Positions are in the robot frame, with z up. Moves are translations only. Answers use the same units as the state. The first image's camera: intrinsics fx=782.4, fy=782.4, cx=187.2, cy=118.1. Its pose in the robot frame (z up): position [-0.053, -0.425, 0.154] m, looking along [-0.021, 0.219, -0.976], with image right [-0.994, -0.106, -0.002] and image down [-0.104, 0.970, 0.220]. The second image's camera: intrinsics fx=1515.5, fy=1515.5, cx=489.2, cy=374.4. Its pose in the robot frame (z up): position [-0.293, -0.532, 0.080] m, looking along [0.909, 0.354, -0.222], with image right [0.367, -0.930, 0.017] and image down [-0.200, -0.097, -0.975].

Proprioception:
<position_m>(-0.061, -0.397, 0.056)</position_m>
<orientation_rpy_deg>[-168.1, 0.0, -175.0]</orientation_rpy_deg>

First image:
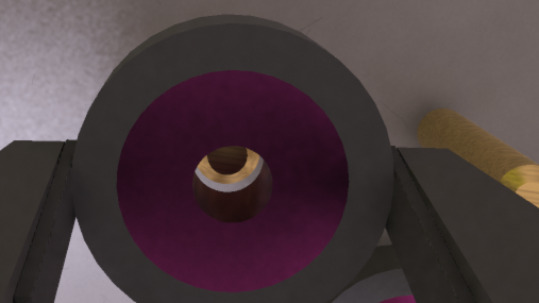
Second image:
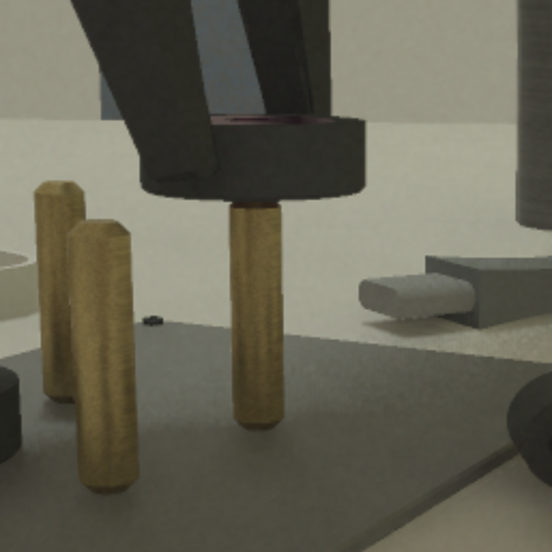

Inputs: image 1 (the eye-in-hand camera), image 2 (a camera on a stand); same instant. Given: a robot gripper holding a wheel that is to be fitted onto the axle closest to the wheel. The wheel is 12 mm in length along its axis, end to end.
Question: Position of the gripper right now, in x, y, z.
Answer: (-0.061, -0.397, 0.056)
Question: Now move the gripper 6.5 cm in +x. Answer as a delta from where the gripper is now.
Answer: (0.065, 0.000, 0.000)
